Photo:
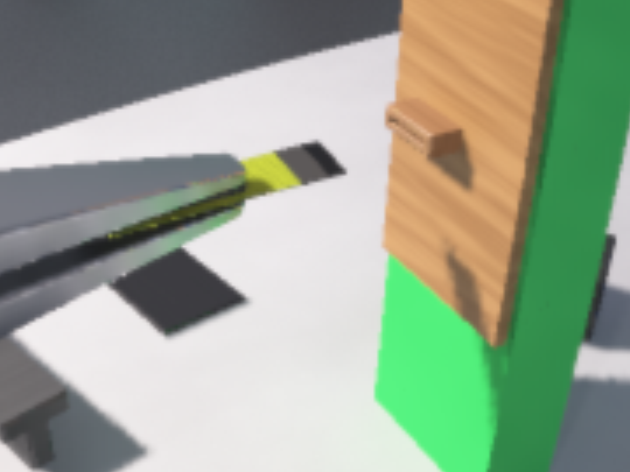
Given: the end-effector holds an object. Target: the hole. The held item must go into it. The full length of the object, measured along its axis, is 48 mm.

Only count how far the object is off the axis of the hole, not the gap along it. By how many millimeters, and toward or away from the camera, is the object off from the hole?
4 mm away from the camera.
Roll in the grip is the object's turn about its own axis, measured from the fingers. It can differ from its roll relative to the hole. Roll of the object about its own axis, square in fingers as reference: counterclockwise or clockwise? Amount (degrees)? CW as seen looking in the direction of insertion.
Unclear from this view: probably between 12° clockwise and 16° counterclockwise. I'd look again from closer, or from another side.
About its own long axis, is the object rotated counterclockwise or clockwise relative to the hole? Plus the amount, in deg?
Can't tell exactly from this view: probably between 33° clockwise and 5° clockwise. A closer look or another angle would help.
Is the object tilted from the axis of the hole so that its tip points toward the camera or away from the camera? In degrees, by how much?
0°
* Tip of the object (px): (332, 156)
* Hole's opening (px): (406, 131)
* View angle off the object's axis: 61°
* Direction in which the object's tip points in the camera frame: [0.88, -0.32, 0.36]
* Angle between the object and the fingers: 0°
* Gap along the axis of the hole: 1.5 cm
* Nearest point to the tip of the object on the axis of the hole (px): (341, 146)
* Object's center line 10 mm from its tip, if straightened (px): (286, 168)
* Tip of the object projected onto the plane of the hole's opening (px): (396, 141)
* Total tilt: 0°
